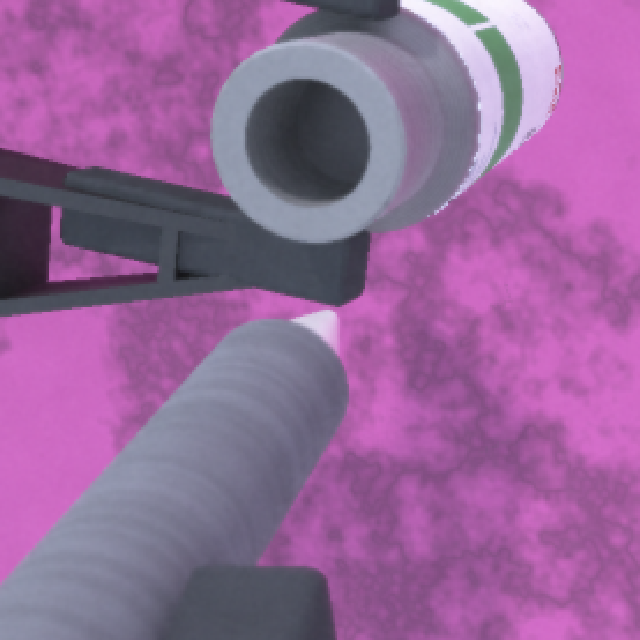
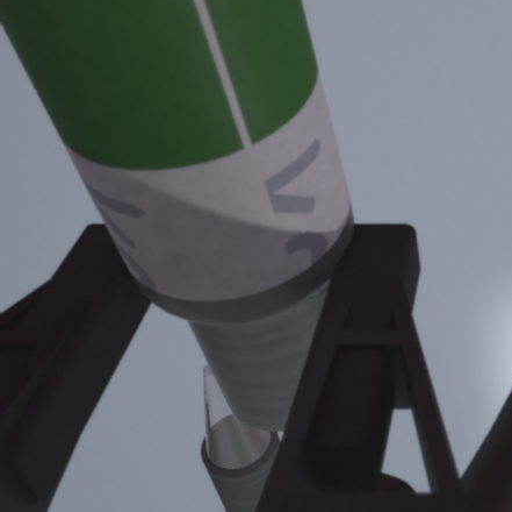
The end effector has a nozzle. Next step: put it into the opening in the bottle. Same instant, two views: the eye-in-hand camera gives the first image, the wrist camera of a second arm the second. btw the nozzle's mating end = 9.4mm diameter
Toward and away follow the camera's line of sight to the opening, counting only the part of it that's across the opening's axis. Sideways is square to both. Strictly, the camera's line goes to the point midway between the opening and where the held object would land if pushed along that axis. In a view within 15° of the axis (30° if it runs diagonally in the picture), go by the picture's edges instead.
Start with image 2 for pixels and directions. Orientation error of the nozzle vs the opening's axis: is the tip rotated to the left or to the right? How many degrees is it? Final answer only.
right, 3°
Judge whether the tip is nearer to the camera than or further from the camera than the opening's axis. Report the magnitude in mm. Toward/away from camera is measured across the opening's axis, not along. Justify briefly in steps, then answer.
Image 2: tip at x=210, y=369, opening at x=296, y=372
Image 1: tip at x=328, y=319, opening at x=307, y=143
Let g be the gap along the axis, d the offset away from image 2's camera, and s the offset to the right in image 2
s ≈ -9.6 mm
In image 2 it looks -4.8 mm out along the axis: 0.63 g - 0.77 d - 0.05 s = -4.8
In image 1 it looks 14.6 mm across the axis (down is positive): 0.9 d - 0.45 s = 14.6
Solving: g = 5.6 mm, d = 11.4 mm
Answer: further, 11.4 mm
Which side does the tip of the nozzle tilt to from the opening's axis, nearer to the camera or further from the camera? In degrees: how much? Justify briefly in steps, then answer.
Tip at x=210, y=369
30 mm back along its center line: x=252, y=475
If it were straight, that would be at x=264, y=481
The difference has a component of 10.7 px further from the camera
At about 5.22 px/mm, that's 10.7 / 5.22 = 2.0 mm
Its back end leans asin(2.0 / 30) = 4° that way, so its tip points nearer to the camera
Answer: nearer, 4°
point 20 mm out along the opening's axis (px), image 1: x=248, y=168
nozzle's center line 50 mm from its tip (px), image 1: x=174, y=527
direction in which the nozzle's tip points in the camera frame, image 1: [0.01, -0.41, 0.91]
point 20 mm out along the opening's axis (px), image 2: x=327, y=455
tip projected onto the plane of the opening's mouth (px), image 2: x=197, y=342
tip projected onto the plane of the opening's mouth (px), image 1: x=342, y=307
